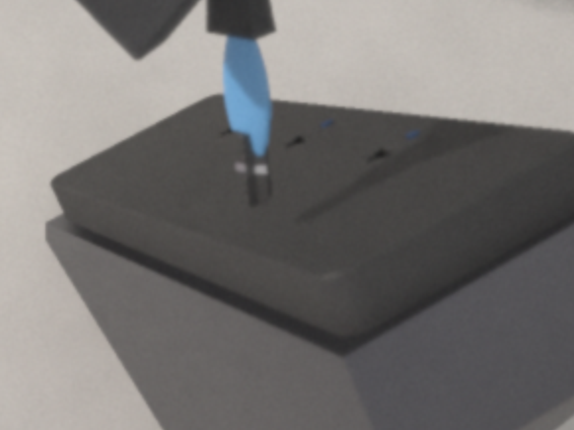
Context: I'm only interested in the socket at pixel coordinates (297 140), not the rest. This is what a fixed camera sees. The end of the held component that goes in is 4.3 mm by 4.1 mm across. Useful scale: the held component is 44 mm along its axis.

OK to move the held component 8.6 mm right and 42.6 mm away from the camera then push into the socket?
No. Swing the held component's tail end 16 deg left and 8 deg away from the camera, pivoting on its tip. Roll it 19 deg clockwise, as seen from its tail end. Then make that move, and slide it straight in.
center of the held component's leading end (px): [256, 202]
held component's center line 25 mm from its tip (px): [239, 16]
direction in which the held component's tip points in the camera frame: [0.13, 0.90, 0.41]
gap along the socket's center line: 5.6 mm
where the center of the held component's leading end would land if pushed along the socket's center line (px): [273, 240]
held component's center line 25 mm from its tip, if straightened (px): [181, 26]
